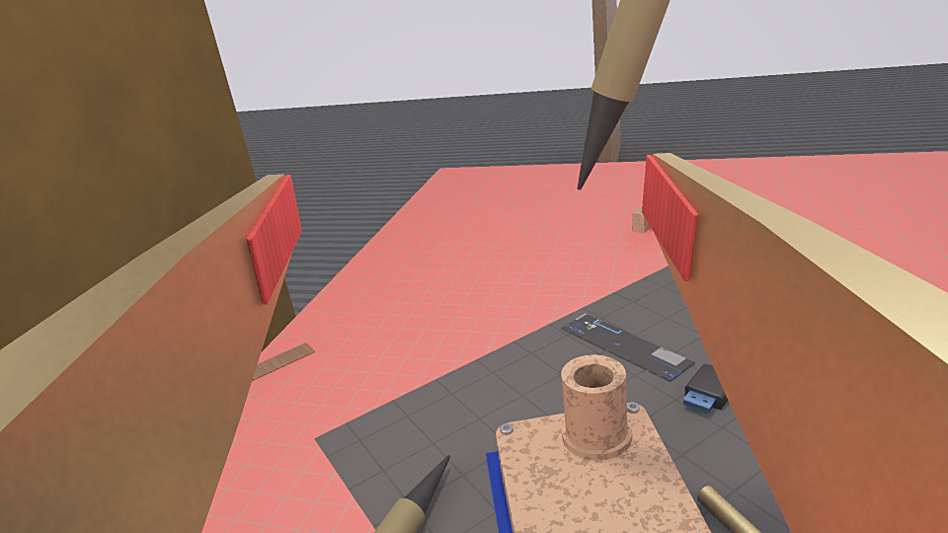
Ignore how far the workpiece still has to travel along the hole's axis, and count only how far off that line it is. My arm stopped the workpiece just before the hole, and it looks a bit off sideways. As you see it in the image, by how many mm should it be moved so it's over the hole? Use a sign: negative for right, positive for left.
-1.5 mm

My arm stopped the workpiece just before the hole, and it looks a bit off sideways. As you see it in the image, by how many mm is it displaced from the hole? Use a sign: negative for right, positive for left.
+1.5 mm

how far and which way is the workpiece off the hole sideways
1.5 mm left

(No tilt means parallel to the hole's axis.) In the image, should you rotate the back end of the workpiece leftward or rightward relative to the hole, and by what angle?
Leftward, 21°

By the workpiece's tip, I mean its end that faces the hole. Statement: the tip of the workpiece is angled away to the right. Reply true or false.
false

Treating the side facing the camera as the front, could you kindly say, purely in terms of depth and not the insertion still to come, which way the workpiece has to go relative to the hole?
Toward the back

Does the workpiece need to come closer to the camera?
No.

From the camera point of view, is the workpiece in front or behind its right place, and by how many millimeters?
In front, 1.2 mm
